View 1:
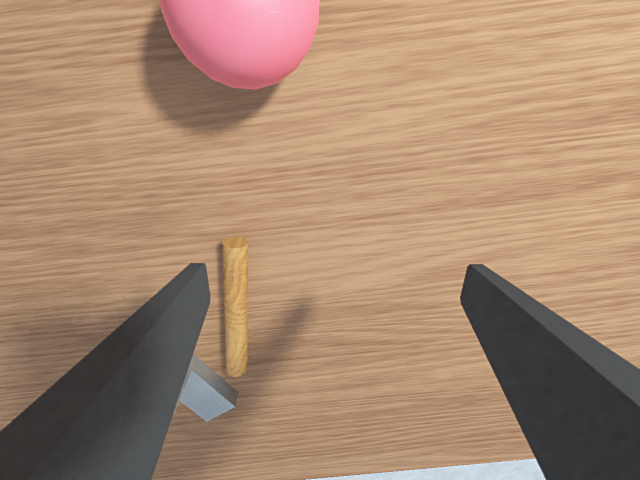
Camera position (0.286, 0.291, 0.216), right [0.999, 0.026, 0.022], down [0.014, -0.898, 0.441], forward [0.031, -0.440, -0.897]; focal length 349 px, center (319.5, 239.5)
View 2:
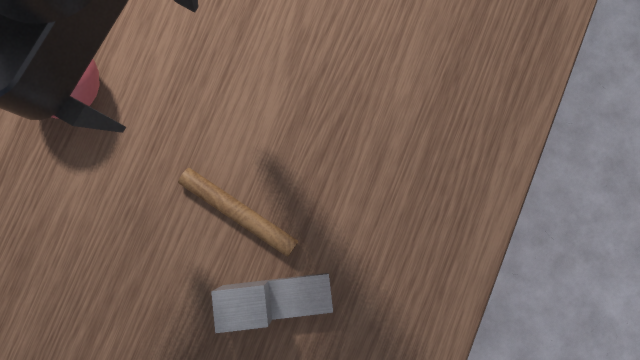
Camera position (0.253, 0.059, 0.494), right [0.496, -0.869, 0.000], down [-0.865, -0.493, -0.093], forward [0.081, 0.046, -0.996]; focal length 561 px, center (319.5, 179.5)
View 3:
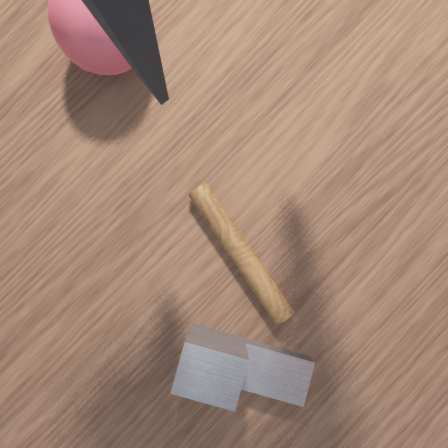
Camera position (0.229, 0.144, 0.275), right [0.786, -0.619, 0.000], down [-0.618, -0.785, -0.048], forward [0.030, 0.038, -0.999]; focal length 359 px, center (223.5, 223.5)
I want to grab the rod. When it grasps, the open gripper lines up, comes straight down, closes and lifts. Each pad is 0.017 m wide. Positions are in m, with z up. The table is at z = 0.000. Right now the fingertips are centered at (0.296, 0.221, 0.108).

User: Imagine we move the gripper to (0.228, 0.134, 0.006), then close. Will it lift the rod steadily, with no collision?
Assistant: Yes.

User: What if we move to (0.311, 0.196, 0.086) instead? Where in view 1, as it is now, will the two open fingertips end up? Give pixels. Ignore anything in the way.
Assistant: (259, 301) and (463, 301)

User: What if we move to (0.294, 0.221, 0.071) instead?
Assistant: (225, 237) and (427, 238)

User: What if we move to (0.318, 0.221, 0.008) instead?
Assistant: (285, 194) and (435, 195)
